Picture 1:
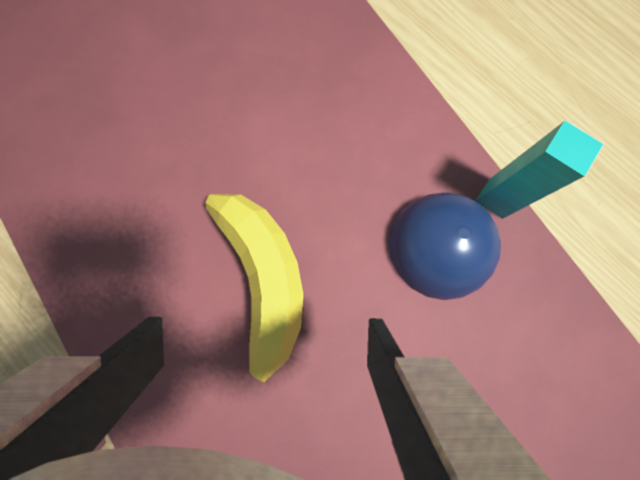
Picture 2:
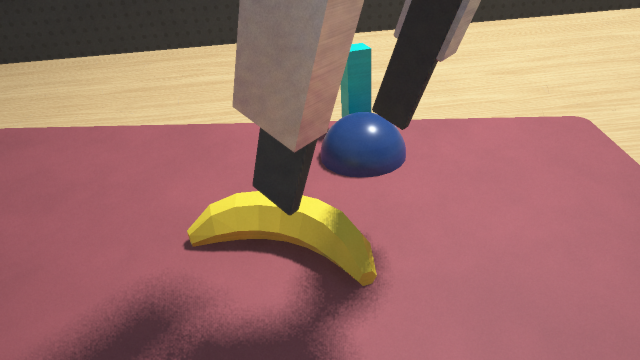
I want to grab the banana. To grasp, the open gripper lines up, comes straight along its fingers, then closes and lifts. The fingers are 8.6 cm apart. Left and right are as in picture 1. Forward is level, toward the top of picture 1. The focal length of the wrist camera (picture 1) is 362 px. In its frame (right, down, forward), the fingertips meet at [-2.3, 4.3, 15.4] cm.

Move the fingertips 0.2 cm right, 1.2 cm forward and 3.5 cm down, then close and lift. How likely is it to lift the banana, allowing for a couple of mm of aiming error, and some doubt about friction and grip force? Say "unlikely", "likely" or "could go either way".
unlikely
